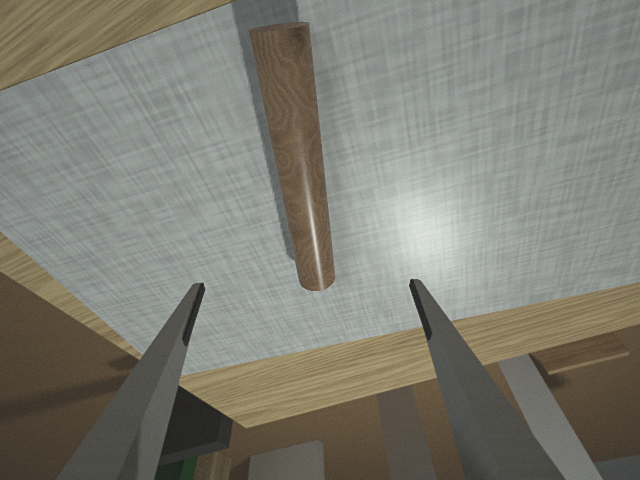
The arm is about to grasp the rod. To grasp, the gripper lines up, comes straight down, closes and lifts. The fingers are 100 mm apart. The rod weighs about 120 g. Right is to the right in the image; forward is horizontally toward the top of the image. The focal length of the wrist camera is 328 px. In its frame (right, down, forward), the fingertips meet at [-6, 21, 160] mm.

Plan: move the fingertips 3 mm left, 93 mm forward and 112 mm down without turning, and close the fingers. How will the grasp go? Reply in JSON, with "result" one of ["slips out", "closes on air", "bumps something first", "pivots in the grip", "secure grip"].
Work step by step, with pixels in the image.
Open fingertips: [210, 30] and [383, 32]
Their height above the table: 17 mm
Way in: clear.
The fingers overlap it by 18 mm from their tips.
Width at the pads: 35 mm
Once gripped, the pads press on it head-on.
Weight: about 120 g
Center of mass: [302, 183], 100 mm horizontally from the middle of where it's gripped
The pads can hold that.
Answer: {"result": "secure grip"}

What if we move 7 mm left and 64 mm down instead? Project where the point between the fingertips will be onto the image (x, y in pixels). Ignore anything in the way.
[295, 211]

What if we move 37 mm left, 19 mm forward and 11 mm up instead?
[219, 273]

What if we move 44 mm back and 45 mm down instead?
[309, 281]

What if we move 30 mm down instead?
[307, 244]

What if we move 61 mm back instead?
[310, 354]

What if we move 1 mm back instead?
[308, 284]

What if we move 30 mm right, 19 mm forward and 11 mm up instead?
[378, 269]

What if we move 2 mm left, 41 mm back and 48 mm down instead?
[306, 274]
